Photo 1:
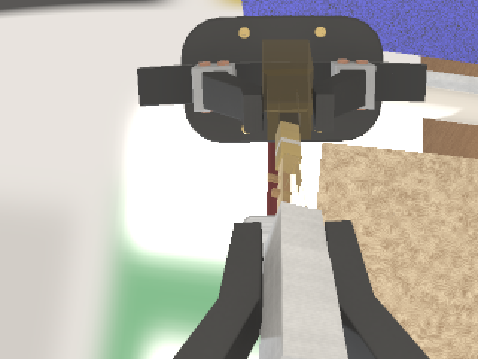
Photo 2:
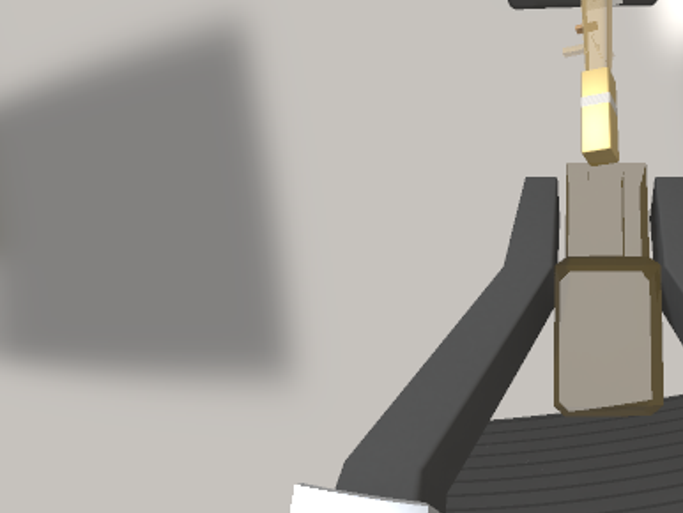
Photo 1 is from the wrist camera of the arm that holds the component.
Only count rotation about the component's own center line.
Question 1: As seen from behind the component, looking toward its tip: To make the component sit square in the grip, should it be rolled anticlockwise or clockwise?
anticlockwise
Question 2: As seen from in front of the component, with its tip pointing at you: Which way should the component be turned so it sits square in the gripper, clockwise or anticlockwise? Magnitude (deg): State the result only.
clockwise, 17 deg
